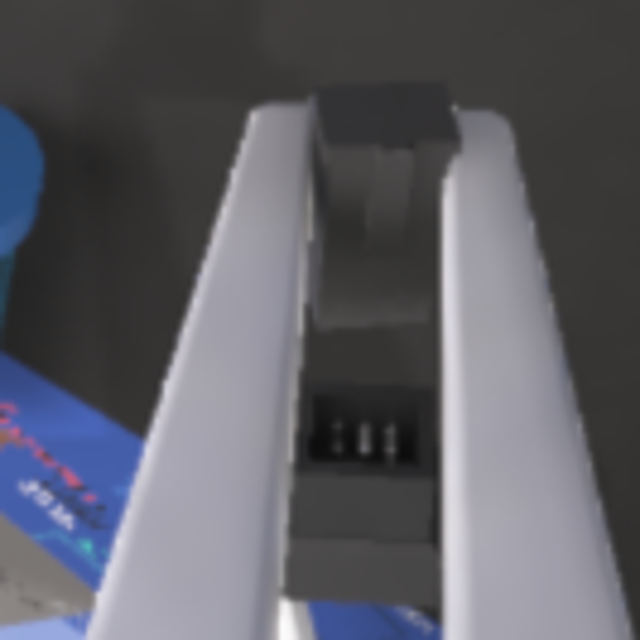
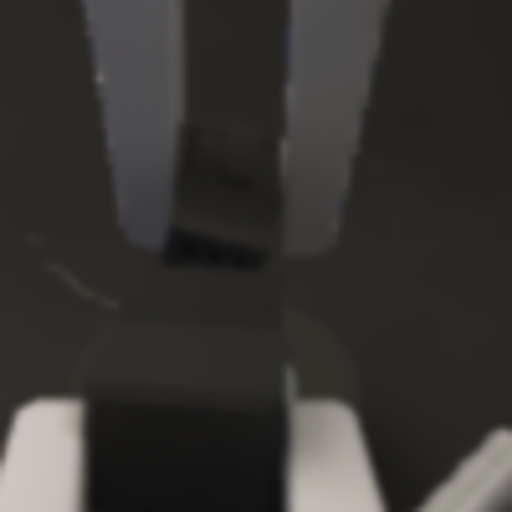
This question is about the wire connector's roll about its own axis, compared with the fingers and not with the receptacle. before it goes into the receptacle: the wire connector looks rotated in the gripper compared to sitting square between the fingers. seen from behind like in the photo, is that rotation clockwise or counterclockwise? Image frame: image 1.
counterclockwise

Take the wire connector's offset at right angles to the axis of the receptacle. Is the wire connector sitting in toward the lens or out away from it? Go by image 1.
out

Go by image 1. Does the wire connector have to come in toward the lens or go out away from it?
in

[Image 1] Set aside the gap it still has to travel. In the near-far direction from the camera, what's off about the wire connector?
It's too far from the camera.

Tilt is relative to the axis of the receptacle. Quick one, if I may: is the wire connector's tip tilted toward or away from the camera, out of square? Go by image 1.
Toward

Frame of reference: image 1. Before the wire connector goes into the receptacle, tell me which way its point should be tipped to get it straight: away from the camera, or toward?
Away

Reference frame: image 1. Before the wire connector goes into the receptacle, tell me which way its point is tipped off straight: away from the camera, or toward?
Toward

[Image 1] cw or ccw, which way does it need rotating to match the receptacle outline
cw

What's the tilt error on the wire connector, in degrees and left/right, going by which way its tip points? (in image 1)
3° left
